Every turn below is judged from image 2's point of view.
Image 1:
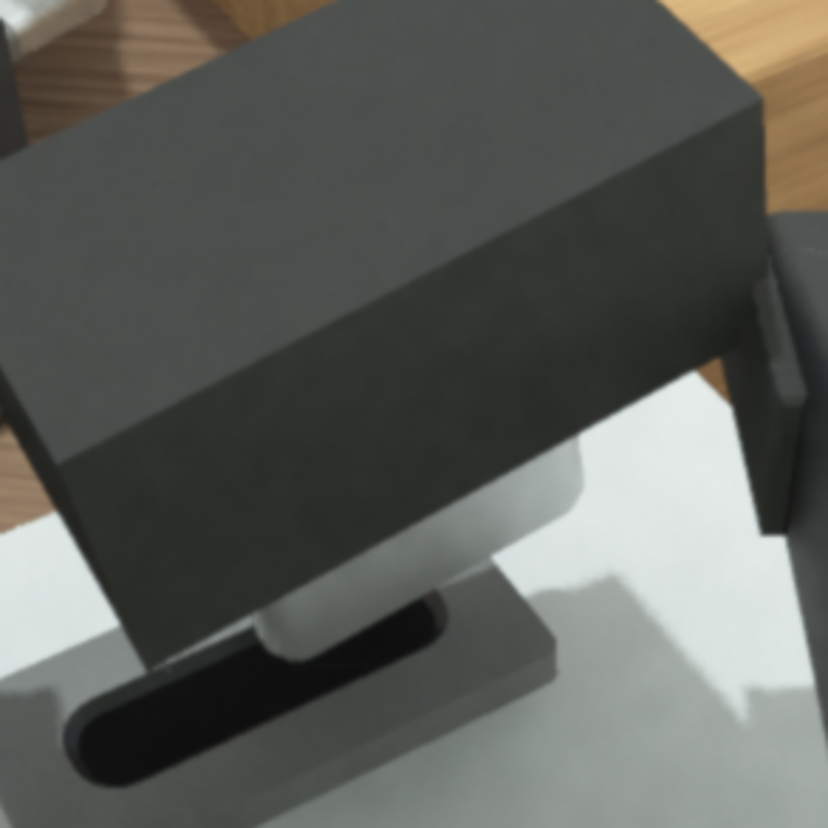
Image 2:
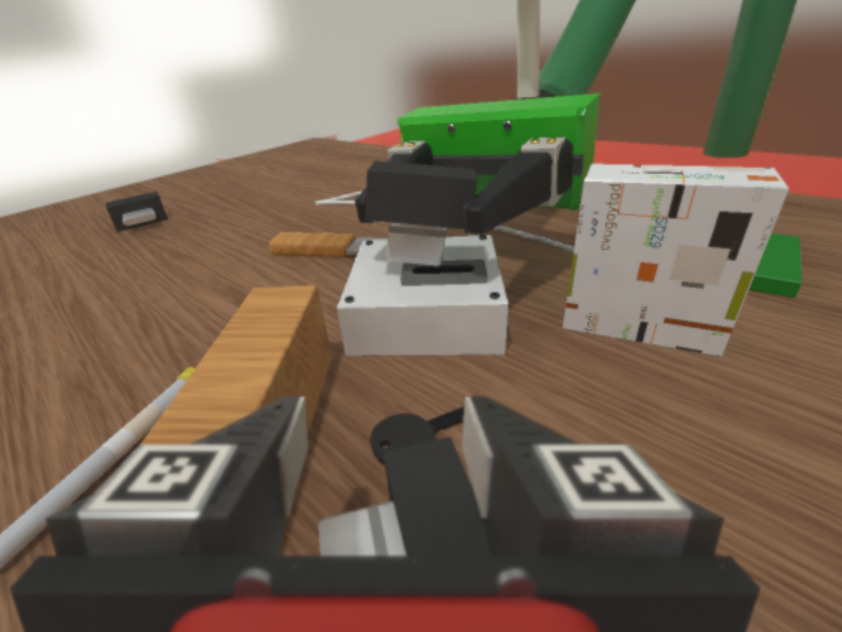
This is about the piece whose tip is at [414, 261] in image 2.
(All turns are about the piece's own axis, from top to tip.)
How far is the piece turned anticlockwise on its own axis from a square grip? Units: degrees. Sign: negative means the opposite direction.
28.1
